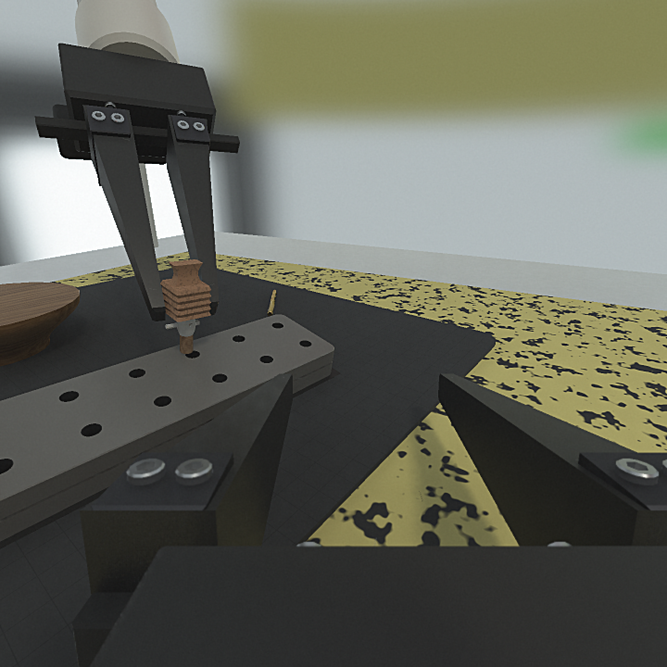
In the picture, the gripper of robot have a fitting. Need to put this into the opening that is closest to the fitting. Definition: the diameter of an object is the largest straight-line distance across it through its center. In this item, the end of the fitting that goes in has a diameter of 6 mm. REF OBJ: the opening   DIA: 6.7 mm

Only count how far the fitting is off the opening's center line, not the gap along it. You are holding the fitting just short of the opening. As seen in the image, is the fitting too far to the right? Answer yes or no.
No

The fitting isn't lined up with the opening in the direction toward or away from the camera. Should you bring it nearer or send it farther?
Nearer

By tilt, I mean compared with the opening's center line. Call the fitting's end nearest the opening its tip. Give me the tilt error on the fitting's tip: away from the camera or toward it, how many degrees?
Toward the camera, 3°

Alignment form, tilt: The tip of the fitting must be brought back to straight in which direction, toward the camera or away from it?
The tip must be brought back 3° away from the camera.

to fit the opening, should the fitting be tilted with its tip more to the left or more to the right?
right

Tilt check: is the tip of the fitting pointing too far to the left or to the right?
left

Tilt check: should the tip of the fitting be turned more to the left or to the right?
right
